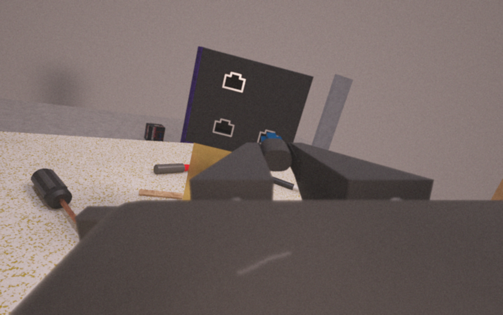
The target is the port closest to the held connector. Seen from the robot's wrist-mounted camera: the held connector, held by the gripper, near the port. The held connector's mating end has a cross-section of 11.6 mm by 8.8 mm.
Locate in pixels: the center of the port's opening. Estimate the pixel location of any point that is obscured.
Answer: (267, 139)

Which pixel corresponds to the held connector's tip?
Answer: (270, 141)

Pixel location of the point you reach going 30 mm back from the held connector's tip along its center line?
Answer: (275, 156)

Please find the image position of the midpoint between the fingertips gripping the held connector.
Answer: (273, 151)

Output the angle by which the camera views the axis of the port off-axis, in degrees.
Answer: 15 deg

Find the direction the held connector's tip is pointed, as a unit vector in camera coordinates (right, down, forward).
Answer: [0.00, -0.29, 0.96]

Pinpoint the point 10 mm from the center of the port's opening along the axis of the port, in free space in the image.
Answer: (269, 143)

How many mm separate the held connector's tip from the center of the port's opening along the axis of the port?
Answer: Can't tell exactly when looking along the axis: probably 16 to 37 mm. A side view would help.

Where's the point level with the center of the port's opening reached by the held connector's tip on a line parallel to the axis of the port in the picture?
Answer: (266, 131)

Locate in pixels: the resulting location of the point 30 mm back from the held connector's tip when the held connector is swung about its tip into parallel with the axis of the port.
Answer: (275, 156)

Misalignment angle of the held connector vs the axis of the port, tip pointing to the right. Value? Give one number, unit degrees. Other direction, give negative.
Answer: 0

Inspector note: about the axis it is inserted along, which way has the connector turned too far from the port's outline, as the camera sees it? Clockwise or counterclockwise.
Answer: counterclockwise

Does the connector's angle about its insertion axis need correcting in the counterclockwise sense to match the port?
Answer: No.

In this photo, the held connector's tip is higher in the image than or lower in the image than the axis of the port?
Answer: Higher

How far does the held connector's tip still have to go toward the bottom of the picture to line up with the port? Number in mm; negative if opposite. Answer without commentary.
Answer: 5.6
